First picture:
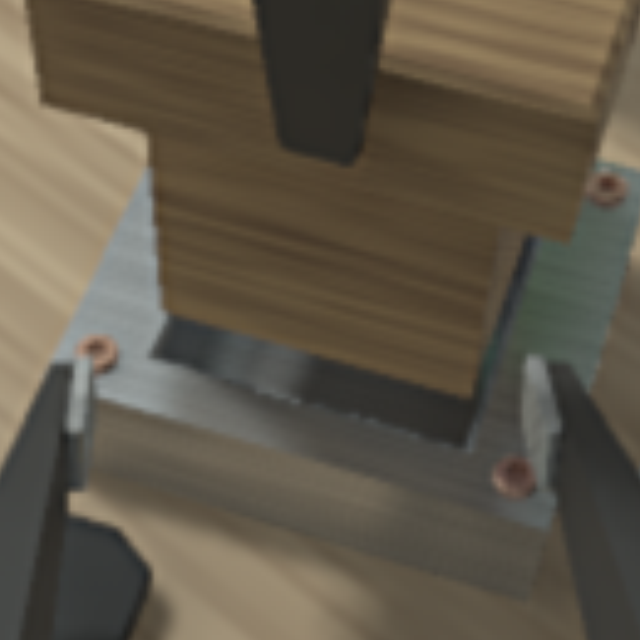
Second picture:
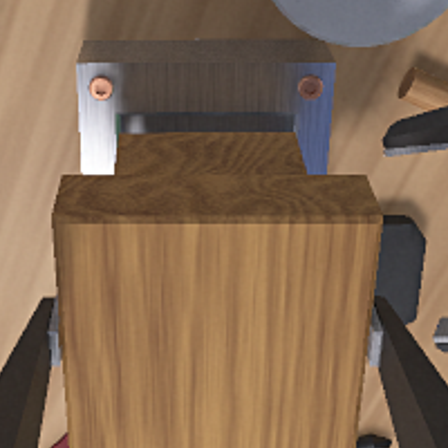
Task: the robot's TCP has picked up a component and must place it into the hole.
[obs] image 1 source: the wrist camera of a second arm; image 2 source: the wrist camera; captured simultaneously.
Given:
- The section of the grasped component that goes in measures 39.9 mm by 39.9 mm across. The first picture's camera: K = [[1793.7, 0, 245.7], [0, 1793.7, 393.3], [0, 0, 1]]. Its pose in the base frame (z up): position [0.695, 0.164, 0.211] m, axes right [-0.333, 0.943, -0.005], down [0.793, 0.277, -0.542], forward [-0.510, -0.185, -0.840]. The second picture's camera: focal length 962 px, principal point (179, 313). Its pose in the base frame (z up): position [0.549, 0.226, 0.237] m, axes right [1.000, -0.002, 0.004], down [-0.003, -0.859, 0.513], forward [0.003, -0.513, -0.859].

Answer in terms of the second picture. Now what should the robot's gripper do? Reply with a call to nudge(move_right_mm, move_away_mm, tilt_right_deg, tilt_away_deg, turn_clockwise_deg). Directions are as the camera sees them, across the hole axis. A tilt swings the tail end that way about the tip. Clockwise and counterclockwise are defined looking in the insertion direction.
nudge(0.2, -0.1, 0, 0, 0)
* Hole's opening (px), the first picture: (358, 275)
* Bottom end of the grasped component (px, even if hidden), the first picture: (361, 238)
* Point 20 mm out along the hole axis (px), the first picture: (365, 178)
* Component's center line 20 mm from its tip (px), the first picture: (368, 134)
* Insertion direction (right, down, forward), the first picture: [0.01, 0.54, 0.84]
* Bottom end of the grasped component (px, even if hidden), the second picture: (206, 210)
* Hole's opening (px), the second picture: (206, 197)
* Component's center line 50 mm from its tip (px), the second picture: (212, 320)
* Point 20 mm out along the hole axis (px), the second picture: (208, 233)
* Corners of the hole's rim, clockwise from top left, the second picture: (119, 116), (295, 116), (285, 270), (124, 271)
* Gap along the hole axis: 8 mm
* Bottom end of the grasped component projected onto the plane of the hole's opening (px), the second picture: (205, 197)
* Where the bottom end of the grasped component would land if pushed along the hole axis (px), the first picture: (358, 273)
